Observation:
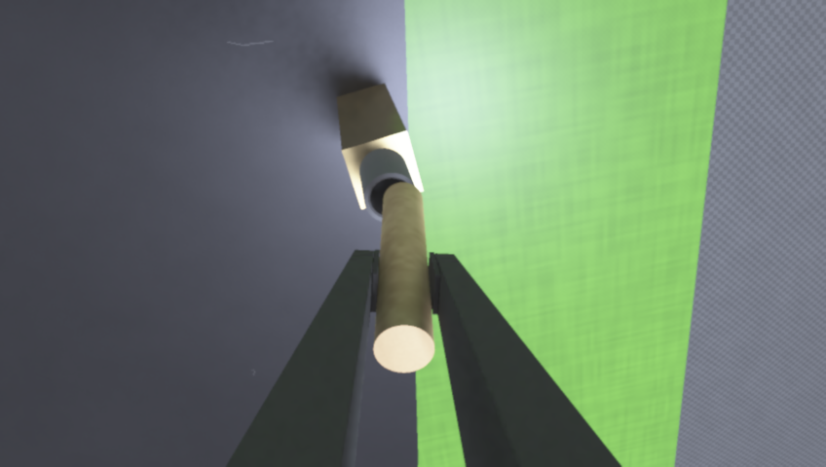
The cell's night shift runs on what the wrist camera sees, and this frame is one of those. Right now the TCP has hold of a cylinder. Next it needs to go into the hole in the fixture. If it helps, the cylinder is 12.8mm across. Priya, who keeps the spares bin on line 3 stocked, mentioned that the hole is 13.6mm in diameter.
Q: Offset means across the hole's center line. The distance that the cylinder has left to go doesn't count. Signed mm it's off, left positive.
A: -3.6 mm
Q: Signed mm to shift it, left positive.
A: 3.6 mm
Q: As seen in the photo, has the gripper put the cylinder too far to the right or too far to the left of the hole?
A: It has put it too far to the right.
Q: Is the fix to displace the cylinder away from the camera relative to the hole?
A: No
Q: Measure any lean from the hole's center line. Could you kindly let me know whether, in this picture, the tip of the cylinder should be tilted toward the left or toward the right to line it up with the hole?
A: The tip should be tilted toward the left.
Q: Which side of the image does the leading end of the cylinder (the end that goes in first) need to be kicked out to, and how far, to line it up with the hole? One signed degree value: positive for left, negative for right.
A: 7°
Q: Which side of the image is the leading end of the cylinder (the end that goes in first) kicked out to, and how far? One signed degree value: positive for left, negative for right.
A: -7°
